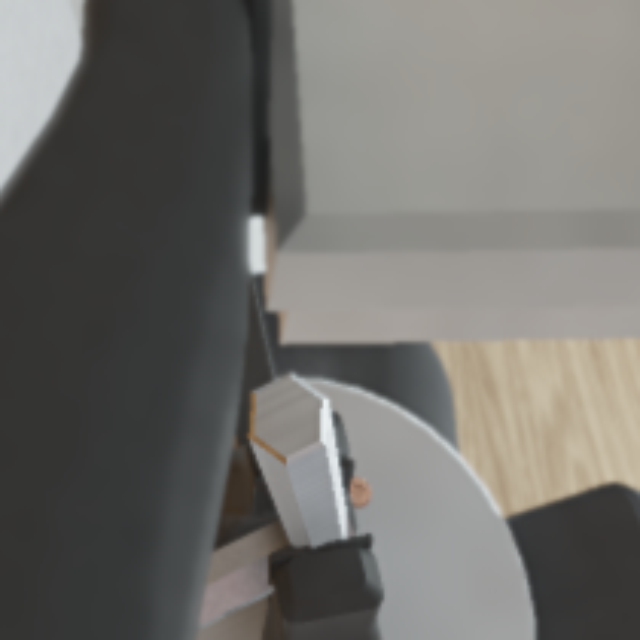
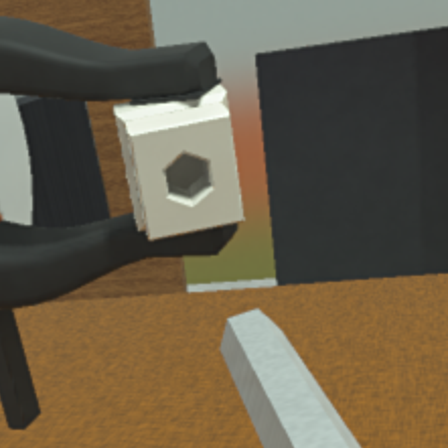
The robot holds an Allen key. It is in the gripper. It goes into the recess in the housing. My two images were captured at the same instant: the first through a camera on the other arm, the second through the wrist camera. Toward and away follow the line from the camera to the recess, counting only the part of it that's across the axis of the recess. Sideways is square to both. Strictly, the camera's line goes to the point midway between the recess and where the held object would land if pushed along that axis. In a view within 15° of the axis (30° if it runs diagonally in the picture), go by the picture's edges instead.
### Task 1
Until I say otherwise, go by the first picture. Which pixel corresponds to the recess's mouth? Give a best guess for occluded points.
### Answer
(441, 181)
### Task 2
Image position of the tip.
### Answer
(288, 417)
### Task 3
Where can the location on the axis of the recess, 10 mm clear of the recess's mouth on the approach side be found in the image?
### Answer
(420, 232)
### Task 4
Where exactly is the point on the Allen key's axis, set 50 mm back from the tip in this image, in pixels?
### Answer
(310, 498)
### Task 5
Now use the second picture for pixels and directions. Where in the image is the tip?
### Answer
(249, 338)
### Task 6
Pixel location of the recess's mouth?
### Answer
(188, 179)
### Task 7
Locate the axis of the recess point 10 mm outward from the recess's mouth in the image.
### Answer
(194, 192)
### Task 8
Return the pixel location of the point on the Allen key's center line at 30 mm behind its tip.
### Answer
(290, 411)
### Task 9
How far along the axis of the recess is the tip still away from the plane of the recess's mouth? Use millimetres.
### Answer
67.5 mm
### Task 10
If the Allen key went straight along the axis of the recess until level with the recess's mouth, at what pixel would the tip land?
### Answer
(191, 207)
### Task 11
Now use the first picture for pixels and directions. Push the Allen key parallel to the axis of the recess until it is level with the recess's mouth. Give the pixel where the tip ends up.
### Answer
(353, 185)
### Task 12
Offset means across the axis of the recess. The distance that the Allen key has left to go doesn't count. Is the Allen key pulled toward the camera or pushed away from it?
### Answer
pulled
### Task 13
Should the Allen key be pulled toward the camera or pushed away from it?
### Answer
pushed
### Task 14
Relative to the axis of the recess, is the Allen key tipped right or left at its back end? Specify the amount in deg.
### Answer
Right, 6 degrees
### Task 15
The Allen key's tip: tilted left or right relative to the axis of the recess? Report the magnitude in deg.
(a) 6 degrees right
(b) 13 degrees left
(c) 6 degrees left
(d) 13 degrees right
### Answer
c
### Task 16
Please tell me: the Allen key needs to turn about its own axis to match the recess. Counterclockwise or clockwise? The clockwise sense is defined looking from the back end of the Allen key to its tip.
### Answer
Counterclockwise
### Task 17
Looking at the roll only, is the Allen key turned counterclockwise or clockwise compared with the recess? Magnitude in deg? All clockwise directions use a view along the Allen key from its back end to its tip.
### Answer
Clockwise, 23 degrees
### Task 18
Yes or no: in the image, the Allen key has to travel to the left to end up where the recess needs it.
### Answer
No
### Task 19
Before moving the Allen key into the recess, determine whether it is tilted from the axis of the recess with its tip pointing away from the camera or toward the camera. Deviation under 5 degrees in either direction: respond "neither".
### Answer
neither
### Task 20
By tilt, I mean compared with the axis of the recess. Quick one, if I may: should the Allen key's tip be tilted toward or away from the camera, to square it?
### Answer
Away
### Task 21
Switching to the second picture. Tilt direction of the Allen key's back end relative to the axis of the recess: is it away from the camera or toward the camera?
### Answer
Toward
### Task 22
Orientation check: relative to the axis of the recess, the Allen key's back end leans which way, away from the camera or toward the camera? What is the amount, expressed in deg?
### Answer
Toward, 6 degrees
